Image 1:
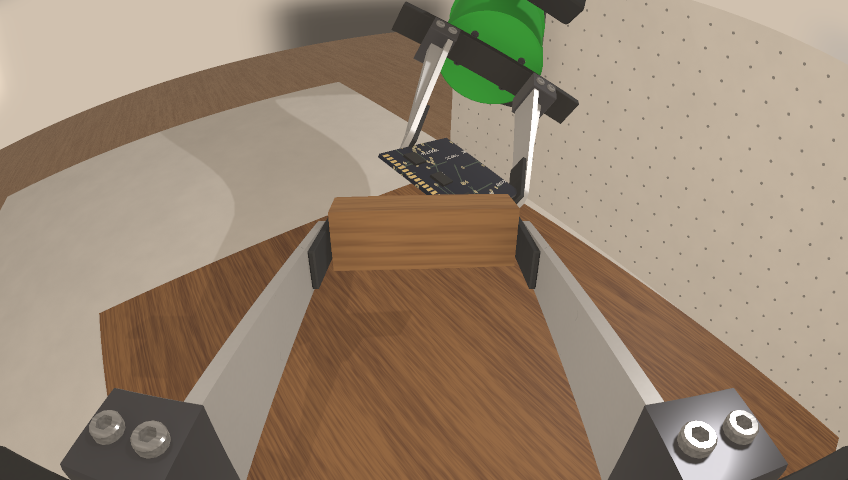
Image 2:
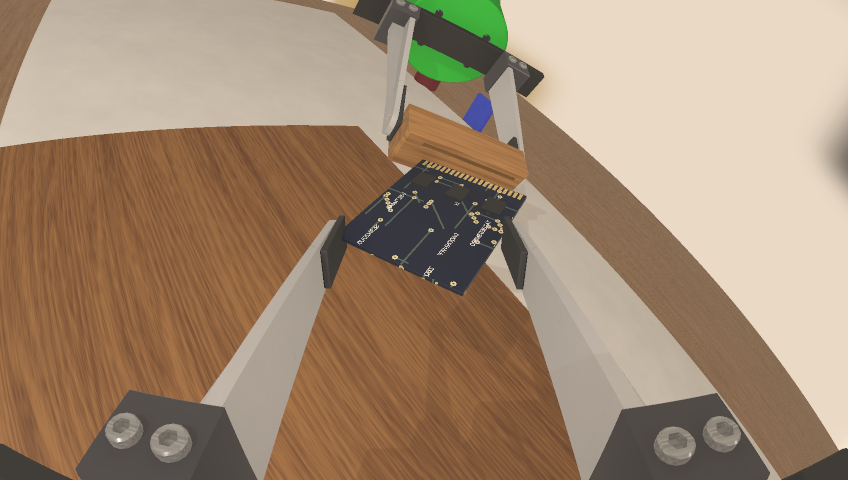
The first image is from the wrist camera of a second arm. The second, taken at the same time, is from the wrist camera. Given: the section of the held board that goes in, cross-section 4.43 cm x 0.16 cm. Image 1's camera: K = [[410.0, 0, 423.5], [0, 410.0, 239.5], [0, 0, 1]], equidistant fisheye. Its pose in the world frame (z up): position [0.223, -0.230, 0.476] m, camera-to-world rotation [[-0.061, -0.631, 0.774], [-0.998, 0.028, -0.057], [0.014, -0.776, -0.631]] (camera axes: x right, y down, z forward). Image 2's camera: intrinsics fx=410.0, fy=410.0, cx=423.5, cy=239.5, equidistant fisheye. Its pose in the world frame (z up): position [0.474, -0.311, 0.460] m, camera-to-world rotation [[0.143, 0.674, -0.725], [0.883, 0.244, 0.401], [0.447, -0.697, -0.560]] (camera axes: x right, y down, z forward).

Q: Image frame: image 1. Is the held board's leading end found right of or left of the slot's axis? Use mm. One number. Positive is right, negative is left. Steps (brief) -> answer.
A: Leading end at (421, 189), slot at (416, 207)
Gap along the axis ≈ 11.5 mm
Pushed straight in, it lands at (423, 199)
Its miss has a component of 8.4 px right
Scale that way ≈ 2.99 px/mm
Offset = 8.4 / 2.99 = 2.8 mm
Answer: 2.8
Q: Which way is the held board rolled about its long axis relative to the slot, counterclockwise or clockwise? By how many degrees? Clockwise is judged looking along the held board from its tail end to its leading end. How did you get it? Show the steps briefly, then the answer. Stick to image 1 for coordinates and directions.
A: Across its leading end, its midline runs from (378, 155) to (468, 226)
Matched to the slot, that would run from (373, 181) to (477, 198)
So it's rolled about 29° counterclockwise
Answer: Counterclockwise, 29°
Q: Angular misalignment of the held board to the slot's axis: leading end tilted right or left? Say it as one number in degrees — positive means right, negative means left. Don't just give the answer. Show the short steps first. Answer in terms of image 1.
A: Leading end at (421, 189)
50 mm back along its center line: (477, 166)
If it were straight, that would be at (415, 159)
The difference has a component of 58.9 px right
At about 2.12 px/mm, that's 58.9 / 2.12 = 27.8 mm
Its tail end leans asin(27.8 / 50) = 34° that way, so its leading end points left
Answer: -34
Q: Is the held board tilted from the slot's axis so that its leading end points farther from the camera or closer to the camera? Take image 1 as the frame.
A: Closer
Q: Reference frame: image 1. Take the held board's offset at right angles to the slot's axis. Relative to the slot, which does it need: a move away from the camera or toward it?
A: away
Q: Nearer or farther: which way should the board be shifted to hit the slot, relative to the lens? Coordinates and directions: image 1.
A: Farther
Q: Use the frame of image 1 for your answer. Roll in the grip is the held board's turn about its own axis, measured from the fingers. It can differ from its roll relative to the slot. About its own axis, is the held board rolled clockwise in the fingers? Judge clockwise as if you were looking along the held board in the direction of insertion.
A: Yes
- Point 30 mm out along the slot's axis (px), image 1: (413, 183)
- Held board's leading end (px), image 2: (472, 177)
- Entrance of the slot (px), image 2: (471, 163)
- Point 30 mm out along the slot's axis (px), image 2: (478, 222)
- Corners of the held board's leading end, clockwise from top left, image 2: (423, 159), (526, 195), (525, 199), (423, 162)
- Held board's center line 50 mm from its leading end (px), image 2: (403, 254)
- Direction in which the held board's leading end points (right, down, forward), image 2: [0.50, -0.57, 0.66]
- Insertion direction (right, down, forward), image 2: [-0.02, -0.83, 0.55]
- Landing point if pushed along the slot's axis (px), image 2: (470, 156)
